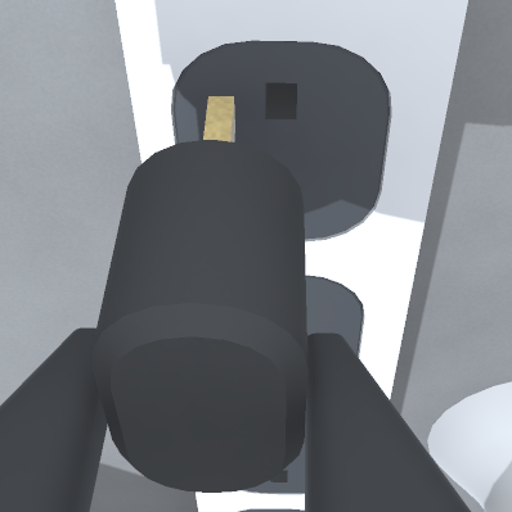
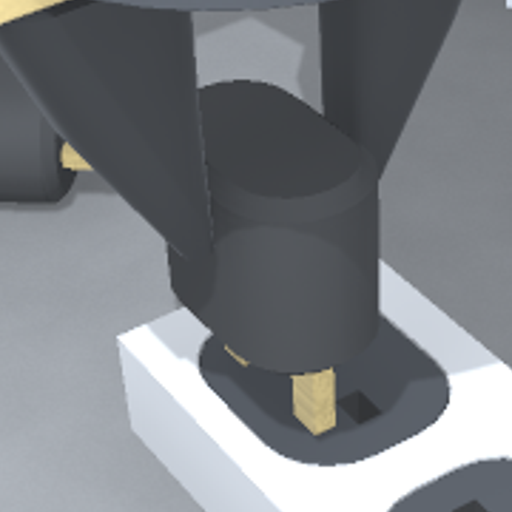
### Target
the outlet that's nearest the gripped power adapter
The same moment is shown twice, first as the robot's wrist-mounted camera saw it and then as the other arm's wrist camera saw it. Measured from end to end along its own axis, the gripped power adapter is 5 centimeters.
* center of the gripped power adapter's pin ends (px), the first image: (225, 162)
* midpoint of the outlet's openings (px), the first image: (280, 153)
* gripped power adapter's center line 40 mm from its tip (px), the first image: (208, 359)
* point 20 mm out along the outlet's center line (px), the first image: (278, 239)
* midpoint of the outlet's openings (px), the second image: (322, 372)
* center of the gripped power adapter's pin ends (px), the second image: (278, 387)
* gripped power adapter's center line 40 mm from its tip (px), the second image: (265, 190)
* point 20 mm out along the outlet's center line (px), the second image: (318, 281)
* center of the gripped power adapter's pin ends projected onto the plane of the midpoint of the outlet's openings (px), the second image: (279, 396)
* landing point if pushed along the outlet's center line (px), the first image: (226, 155)
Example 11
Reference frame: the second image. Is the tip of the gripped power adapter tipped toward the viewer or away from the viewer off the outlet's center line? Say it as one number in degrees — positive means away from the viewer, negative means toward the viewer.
-2
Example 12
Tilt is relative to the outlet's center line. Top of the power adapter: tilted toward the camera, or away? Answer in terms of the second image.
Away
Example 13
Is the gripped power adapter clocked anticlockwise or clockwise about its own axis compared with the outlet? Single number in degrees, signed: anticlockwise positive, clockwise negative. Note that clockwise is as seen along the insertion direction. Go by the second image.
0
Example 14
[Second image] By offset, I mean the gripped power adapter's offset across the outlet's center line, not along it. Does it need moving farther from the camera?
Yes.
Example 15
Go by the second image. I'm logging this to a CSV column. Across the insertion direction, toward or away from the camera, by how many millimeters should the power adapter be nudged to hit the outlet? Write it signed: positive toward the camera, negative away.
-5.5
